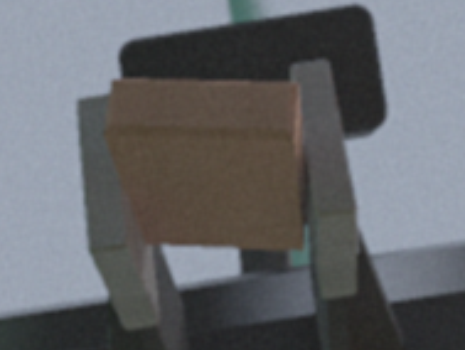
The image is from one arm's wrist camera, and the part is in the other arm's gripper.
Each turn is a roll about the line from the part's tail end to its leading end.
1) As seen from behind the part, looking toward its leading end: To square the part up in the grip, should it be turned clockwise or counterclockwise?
clockwise
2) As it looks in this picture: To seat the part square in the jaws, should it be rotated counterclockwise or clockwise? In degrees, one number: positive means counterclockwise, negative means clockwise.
12
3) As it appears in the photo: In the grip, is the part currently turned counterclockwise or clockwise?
clockwise
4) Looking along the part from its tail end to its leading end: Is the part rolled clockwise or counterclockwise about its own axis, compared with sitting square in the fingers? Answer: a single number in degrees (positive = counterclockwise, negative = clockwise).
12
